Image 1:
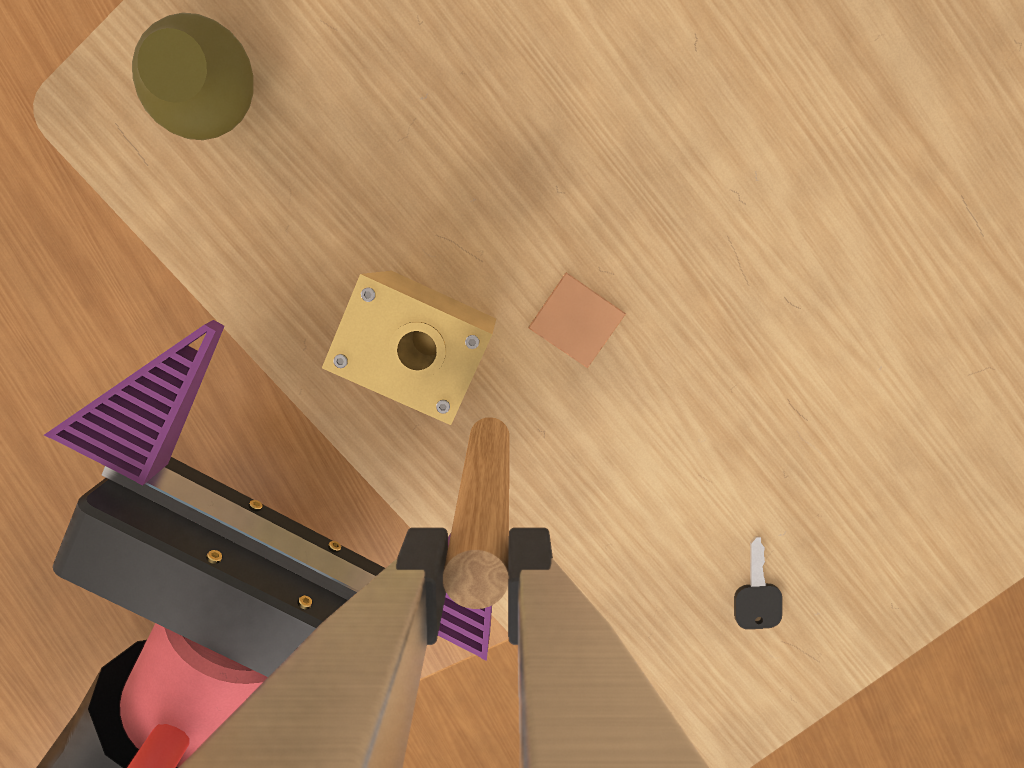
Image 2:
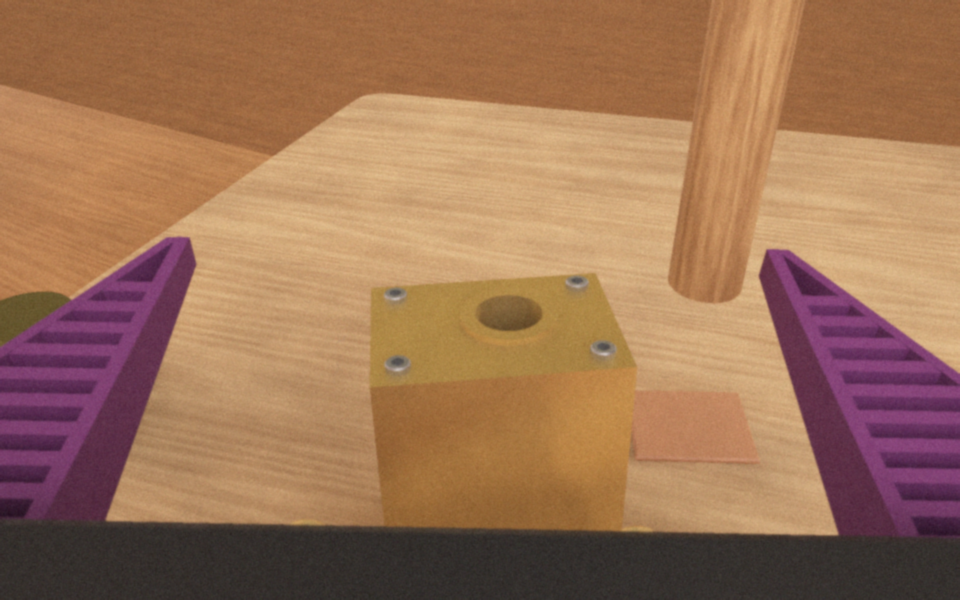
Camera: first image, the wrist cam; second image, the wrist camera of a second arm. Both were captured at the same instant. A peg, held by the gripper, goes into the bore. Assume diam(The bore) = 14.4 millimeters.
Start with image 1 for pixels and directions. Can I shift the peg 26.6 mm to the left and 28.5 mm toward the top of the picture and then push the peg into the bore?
Not yet. Swing the peg's back end 3 degrees toward the top of the picture, pivoting on its tip. Then make that move, and push it straight in.
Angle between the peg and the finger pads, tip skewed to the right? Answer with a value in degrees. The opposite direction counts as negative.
0
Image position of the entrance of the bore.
[416, 350]
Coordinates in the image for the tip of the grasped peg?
[489, 436]
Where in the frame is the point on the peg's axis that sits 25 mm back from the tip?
[487, 462]
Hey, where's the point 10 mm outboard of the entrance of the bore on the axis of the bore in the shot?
[412, 354]
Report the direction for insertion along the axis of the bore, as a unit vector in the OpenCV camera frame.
[0.00, -0.19, 0.98]
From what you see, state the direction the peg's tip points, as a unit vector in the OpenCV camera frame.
[0.00, -0.25, 0.97]
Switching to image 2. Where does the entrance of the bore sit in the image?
[508, 312]
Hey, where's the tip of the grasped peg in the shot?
[704, 282]
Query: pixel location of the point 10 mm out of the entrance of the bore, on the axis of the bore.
[508, 271]
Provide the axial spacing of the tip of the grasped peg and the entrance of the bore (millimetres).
13.0
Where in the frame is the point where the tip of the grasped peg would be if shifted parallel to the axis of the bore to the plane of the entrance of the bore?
[696, 338]
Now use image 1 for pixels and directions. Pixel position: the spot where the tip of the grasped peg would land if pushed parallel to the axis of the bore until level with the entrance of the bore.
[490, 426]
